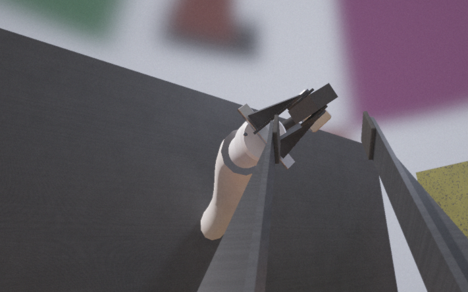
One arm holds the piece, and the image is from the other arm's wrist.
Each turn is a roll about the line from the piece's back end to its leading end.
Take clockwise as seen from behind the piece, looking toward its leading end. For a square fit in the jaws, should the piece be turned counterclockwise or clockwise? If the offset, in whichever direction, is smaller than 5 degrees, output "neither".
Clockwise
